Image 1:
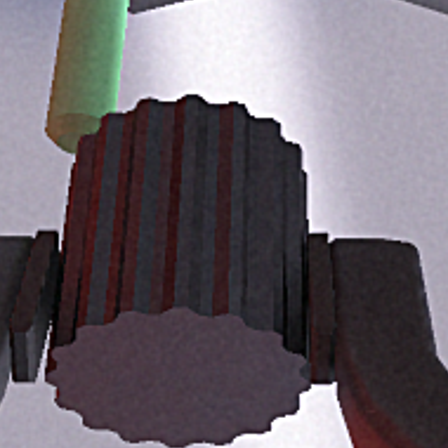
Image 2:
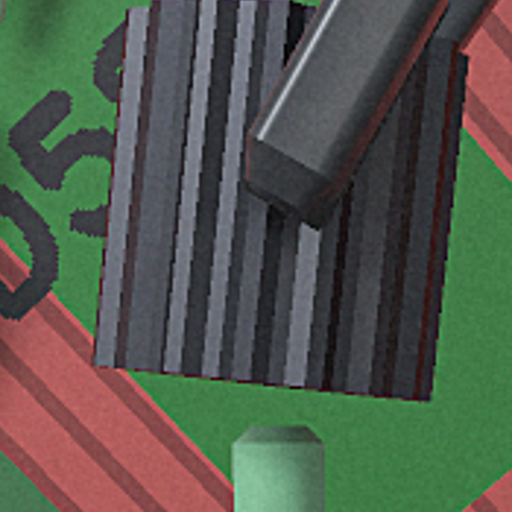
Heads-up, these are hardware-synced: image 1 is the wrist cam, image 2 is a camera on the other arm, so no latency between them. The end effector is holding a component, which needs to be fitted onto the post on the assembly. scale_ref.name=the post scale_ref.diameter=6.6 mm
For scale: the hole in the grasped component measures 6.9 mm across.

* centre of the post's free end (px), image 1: (77, 143)
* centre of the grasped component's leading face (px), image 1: (189, 172)
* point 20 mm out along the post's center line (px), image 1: (52, 336)
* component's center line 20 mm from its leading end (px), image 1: (179, 357)
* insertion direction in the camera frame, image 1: [0.02, -0.76, 0.64]
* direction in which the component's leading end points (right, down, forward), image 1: [0.00, -0.69, 0.72]
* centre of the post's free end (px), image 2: (278, 425)
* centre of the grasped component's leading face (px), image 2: (261, 384)
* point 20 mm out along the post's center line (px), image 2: (278, 144)
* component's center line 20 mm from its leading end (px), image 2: (293, 76)
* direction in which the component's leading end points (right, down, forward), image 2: [-0.11, 0.99, 0.07]
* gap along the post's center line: 3 mm
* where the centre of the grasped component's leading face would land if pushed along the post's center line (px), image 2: (261, 423)
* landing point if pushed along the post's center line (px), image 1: (191, 149)

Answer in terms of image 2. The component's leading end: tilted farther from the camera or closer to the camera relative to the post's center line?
farther

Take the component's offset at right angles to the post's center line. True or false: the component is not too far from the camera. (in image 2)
True

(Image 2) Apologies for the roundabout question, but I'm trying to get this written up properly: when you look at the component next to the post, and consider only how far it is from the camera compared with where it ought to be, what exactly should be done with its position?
Move it farther from the camera

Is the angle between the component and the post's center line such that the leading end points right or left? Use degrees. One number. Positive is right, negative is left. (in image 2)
-6
